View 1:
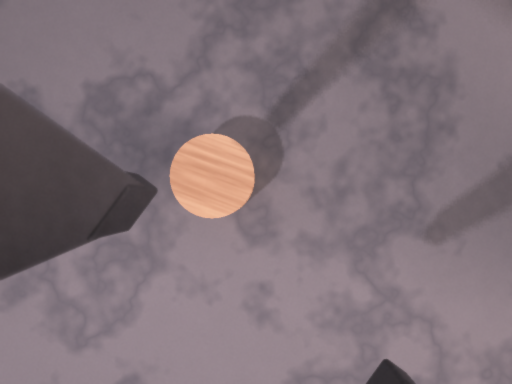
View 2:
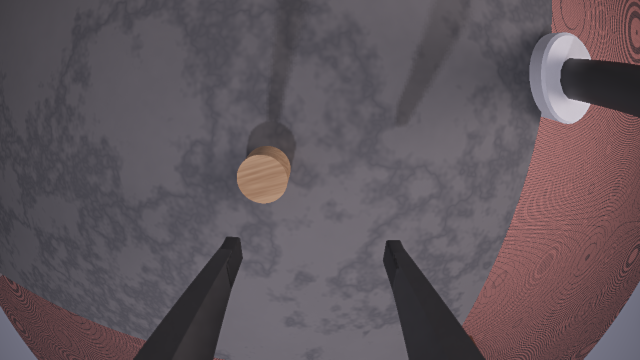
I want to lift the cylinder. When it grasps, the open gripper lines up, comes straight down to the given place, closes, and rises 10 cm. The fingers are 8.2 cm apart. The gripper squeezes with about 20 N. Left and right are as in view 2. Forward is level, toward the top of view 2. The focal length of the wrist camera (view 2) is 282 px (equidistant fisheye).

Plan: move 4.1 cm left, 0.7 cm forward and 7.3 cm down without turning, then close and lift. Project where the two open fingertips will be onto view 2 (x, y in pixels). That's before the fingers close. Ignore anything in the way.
[214, 187] and [314, 190]

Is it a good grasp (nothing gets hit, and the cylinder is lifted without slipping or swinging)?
Yes.

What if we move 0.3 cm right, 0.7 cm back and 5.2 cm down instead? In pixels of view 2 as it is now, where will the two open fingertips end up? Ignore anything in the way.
[262, 216] and [372, 218]

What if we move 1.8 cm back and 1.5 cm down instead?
[250, 257] and [376, 259]
